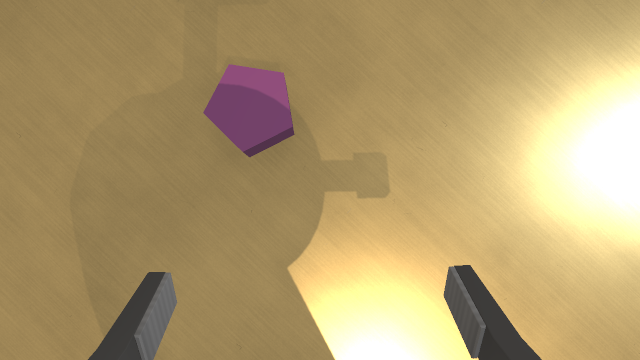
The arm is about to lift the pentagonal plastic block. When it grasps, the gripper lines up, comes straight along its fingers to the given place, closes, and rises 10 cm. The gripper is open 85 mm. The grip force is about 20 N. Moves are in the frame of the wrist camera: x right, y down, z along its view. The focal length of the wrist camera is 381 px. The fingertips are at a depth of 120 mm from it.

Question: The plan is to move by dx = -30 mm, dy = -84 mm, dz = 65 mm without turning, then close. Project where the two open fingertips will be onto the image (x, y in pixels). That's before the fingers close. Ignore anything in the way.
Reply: (164, 74) and (340, 72)

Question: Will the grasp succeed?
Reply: Yes.

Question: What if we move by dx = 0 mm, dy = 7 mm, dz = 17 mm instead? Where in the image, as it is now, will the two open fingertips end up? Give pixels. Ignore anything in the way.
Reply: (192, 293) and (430, 287)

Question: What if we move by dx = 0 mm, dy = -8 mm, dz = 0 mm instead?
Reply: (174, 262) and (445, 257)
